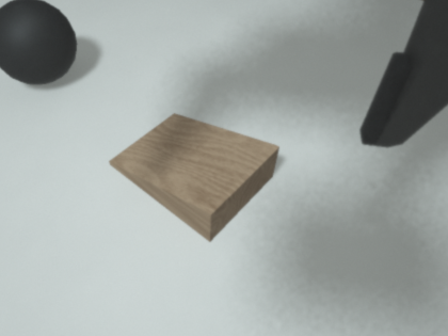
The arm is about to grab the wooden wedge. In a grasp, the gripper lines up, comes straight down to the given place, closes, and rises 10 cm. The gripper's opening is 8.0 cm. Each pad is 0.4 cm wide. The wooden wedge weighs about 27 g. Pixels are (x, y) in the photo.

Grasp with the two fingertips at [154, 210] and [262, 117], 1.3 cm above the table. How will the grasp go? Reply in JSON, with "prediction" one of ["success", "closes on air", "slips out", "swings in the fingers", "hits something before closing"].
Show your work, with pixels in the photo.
Way in: clear.
The fingers overlap it by 0.4 cm from their tips.
Width at the pads: 4.9 cm
Once gripped, the pads press on it head-on.
Weight: about 27 g
Center of mass: [202, 169], 0.3 cm horizontally from the middle of where it's gripped
The pads can hold that.
Answer: {"prediction": "success"}
